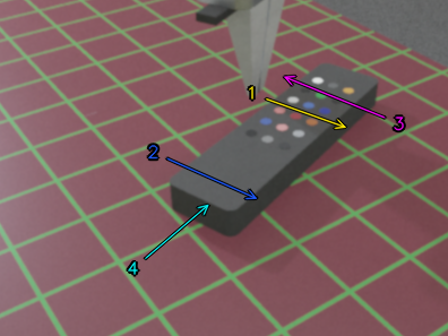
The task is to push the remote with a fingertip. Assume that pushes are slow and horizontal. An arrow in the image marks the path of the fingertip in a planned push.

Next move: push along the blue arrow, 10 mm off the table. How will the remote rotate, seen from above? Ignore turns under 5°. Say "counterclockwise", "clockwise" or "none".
counterclockwise
